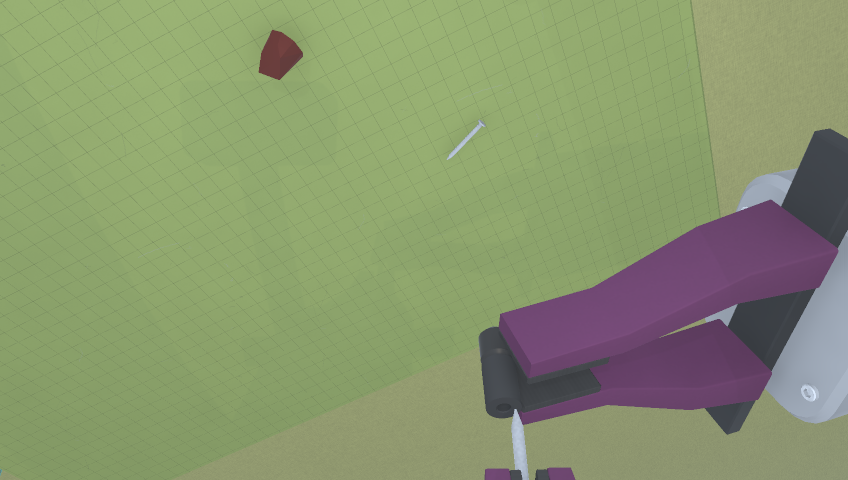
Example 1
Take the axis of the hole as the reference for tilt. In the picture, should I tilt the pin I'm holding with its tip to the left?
Yes
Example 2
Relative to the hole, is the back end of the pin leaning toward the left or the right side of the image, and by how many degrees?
Toward the left side, 2.5 degrees
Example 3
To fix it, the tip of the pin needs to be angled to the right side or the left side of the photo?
It needs to be angled to the left side.
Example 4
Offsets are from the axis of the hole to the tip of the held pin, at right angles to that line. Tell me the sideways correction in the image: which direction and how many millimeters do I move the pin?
Left, 3 mm
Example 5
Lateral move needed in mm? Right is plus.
-3 mm
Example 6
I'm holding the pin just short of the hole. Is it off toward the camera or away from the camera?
It's off toward the camera.
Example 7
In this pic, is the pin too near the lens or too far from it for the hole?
Too near
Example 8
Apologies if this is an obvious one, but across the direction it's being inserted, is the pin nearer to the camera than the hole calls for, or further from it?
nearer
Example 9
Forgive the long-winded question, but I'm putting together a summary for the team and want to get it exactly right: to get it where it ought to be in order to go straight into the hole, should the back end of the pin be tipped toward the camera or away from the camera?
Toward
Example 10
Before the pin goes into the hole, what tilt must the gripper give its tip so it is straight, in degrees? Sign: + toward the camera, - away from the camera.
-16.6°
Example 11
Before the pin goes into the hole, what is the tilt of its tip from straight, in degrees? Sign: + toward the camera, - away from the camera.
+16.6°
